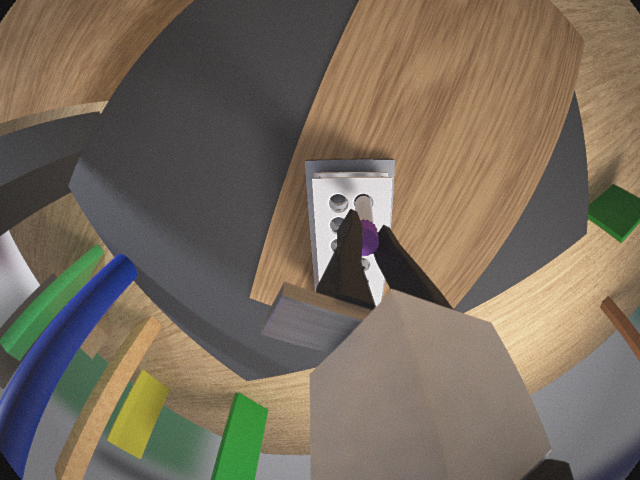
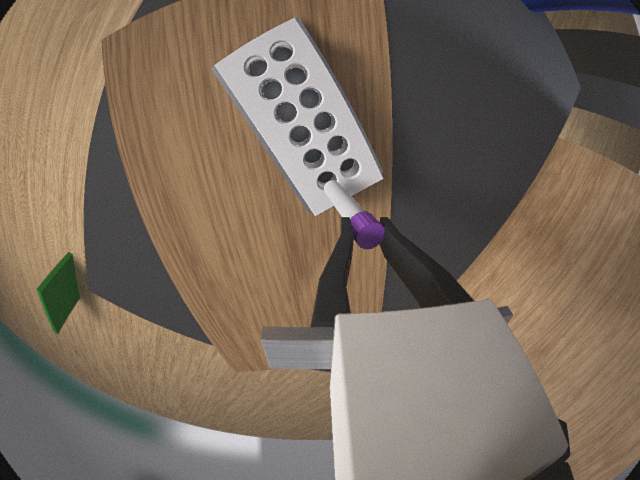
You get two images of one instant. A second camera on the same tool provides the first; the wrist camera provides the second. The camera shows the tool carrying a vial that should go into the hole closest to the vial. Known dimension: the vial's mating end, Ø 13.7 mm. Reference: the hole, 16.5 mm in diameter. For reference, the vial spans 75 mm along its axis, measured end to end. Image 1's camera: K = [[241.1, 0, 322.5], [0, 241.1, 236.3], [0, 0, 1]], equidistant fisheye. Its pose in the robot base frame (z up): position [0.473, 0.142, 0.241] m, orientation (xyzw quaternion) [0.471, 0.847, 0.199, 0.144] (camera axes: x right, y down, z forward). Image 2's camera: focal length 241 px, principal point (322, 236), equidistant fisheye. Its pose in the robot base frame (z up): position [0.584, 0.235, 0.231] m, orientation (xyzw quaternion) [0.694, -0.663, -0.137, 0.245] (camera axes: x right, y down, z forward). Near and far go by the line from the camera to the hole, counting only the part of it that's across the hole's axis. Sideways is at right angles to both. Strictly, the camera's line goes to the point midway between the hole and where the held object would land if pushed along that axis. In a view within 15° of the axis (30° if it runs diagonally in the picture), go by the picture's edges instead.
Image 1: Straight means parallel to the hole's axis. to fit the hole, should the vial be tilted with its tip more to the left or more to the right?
left
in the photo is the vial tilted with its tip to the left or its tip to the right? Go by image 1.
right
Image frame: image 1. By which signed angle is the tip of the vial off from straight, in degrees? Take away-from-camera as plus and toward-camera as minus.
+5°
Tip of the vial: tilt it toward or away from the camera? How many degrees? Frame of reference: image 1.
Toward, 5°
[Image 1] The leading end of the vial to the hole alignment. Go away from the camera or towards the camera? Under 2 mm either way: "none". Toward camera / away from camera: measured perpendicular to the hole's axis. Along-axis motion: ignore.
away
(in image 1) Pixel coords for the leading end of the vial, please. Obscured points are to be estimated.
(363, 203)
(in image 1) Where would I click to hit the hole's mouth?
(363, 202)
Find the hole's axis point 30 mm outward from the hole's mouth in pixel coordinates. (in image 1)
(366, 216)
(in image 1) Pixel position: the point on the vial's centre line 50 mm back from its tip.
(363, 225)
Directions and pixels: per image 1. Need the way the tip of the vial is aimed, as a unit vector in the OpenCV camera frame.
[0.16, -0.41, 0.90]
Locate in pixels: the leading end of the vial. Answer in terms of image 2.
(331, 187)
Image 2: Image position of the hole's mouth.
(327, 181)
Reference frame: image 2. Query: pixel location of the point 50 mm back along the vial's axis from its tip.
(354, 215)
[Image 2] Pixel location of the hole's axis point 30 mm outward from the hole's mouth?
(334, 194)
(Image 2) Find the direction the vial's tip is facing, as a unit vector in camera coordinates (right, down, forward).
[-0.25, -0.52, 0.82]
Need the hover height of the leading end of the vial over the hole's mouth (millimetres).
9.7 mm
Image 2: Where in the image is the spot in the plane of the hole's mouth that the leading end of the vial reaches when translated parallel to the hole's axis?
(329, 183)
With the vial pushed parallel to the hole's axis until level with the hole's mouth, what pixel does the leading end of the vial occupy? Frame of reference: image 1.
(362, 199)
